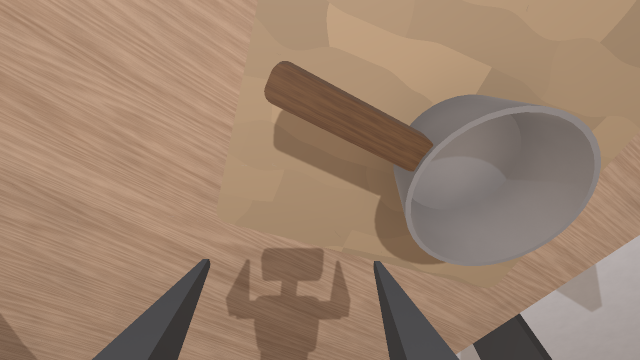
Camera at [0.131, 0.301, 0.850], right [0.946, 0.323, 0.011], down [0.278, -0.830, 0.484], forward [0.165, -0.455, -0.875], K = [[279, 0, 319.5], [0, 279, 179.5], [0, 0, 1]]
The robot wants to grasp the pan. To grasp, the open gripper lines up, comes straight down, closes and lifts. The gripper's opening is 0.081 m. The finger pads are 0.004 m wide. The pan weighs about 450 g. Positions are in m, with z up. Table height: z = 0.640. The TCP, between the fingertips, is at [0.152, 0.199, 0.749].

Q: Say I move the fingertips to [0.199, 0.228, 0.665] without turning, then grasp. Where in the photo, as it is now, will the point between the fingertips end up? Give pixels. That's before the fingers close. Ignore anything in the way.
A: [371, 165]

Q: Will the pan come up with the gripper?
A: Yes.
